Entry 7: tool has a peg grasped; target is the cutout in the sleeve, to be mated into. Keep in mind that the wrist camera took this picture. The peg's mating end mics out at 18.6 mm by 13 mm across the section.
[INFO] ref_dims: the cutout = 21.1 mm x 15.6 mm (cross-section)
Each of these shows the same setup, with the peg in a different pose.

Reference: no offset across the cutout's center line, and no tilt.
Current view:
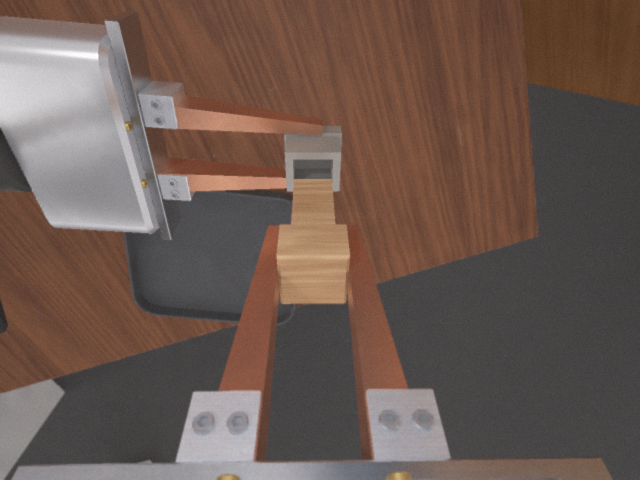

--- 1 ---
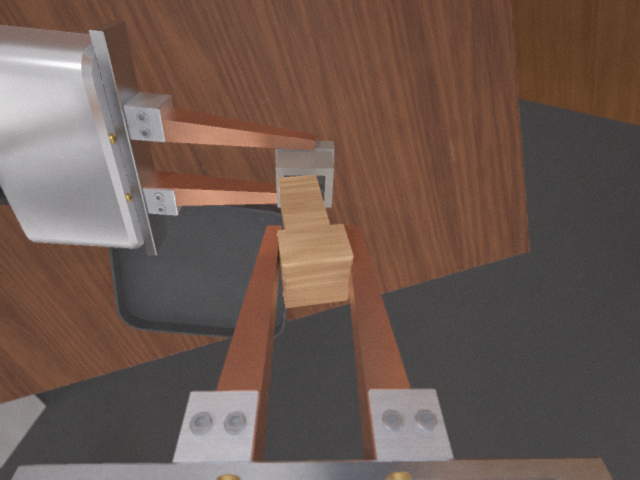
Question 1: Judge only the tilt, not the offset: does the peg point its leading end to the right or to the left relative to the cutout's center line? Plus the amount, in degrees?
left, 8 deg

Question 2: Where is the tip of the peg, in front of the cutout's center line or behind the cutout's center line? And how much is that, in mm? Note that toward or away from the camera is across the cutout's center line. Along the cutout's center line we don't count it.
in front, 5.3 mm

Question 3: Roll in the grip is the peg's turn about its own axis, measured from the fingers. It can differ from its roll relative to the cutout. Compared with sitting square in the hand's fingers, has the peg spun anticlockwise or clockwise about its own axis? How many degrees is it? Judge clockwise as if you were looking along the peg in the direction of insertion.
0 deg
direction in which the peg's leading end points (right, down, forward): [-0.17, -0.69, 0.71]

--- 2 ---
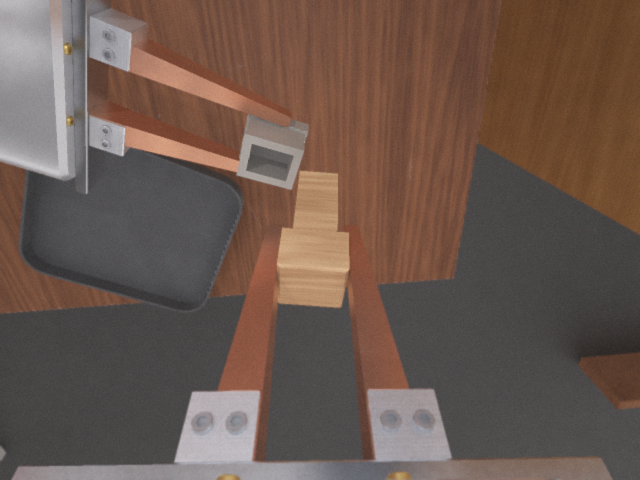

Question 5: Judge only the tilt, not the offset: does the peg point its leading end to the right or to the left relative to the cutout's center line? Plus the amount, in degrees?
right, 2 deg

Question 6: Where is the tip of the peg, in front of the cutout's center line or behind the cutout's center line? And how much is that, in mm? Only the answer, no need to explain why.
behind, 2.9 mm

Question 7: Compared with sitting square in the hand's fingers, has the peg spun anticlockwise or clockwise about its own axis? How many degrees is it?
clockwise, 3 deg
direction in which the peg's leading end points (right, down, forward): [0.04, -0.75, 0.66]

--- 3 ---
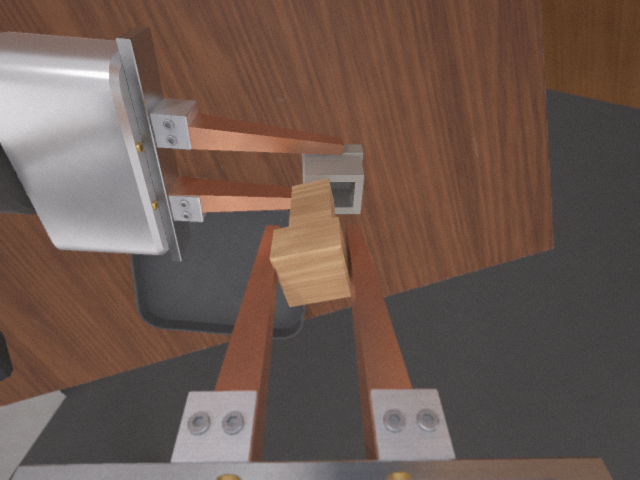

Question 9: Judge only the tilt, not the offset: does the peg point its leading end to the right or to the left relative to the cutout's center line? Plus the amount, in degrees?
0 deg

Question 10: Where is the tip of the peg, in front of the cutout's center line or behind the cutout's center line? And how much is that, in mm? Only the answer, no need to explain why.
in front, 2.0 mm

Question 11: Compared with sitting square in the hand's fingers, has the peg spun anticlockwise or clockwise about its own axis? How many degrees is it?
anticlockwise, 14 deg
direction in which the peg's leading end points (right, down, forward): [-0.02, -0.61, 0.79]
